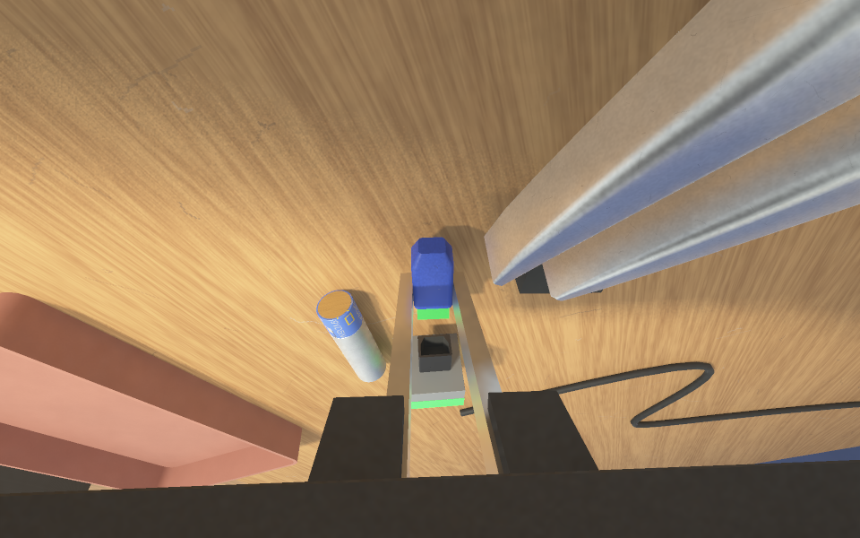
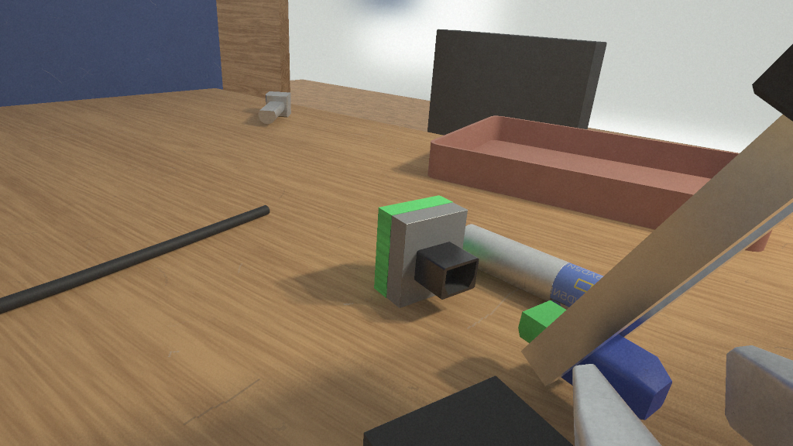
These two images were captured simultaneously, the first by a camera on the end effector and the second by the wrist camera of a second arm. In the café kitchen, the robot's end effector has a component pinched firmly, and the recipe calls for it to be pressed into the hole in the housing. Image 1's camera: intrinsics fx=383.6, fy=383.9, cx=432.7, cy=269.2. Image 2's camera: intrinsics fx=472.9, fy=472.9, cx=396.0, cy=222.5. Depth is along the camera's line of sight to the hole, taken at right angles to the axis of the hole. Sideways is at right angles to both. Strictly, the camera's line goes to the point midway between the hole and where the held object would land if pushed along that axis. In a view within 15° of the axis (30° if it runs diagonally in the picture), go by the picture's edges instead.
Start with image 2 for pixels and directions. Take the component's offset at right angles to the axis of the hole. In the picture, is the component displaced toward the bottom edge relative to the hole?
No
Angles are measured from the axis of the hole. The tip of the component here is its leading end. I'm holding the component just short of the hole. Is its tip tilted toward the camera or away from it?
Toward the camera.
